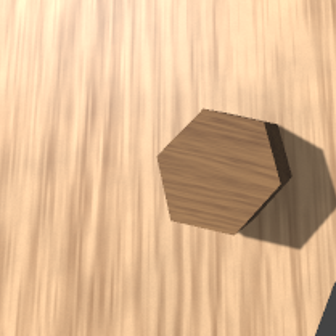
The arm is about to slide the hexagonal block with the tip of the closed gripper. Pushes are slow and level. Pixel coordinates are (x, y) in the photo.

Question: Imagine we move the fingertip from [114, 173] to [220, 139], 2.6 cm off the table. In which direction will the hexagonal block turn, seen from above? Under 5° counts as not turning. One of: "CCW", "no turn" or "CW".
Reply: CW
